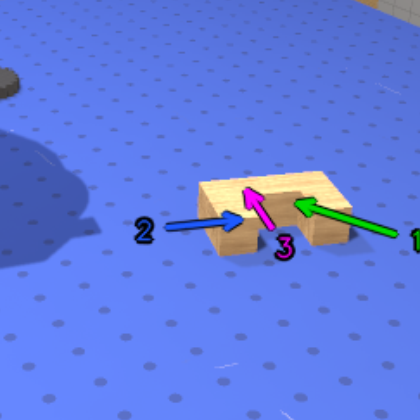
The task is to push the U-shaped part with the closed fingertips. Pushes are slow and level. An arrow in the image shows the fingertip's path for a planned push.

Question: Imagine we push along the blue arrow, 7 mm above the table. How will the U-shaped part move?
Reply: It slides along with almost no turn.
